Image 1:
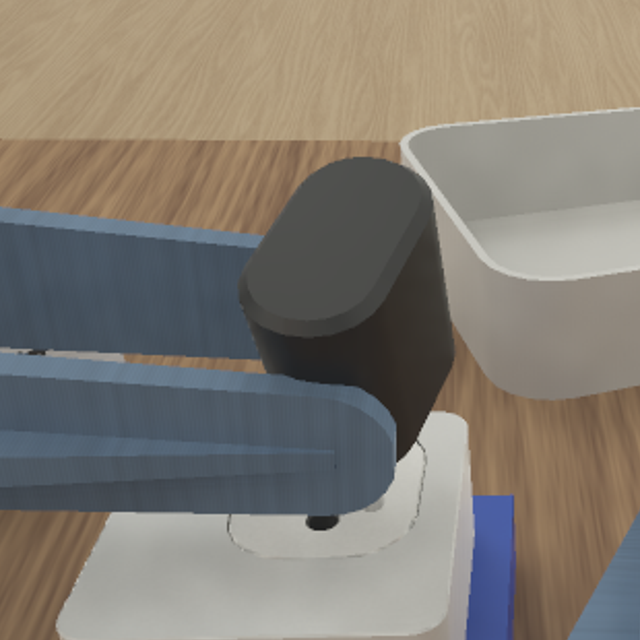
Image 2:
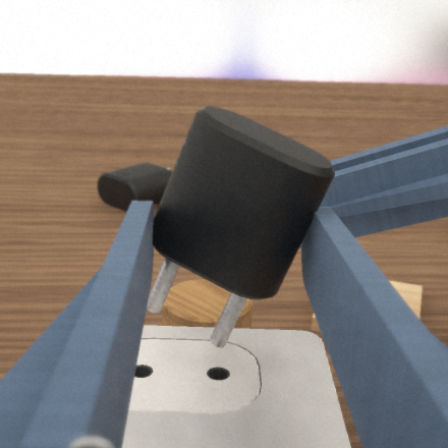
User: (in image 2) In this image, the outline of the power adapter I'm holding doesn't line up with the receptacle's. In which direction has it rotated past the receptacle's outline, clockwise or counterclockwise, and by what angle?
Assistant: Clockwise, 18°.
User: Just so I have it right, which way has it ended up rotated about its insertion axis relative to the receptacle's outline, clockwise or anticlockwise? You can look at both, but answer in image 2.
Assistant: Clockwise
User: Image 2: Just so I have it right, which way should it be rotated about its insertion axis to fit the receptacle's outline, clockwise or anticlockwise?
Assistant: Anticlockwise
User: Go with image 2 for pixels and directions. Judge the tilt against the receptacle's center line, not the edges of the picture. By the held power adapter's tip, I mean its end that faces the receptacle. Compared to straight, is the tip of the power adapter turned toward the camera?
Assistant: No
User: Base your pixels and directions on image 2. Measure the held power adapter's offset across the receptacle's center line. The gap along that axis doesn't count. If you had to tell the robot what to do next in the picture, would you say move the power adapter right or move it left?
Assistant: I'd say move it left.
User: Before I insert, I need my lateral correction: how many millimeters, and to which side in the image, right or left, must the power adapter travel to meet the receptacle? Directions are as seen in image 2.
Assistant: 0.9 mm, left
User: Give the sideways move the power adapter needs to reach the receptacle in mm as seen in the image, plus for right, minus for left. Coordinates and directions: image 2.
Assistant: -0.9 mm
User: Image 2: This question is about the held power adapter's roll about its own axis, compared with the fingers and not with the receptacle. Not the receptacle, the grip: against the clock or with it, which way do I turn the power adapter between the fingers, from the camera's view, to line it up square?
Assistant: against
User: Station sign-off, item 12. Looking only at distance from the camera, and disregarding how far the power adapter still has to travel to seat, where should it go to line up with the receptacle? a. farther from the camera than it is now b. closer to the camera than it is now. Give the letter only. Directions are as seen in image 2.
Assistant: b
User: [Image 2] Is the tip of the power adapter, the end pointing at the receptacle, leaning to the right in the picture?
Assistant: No
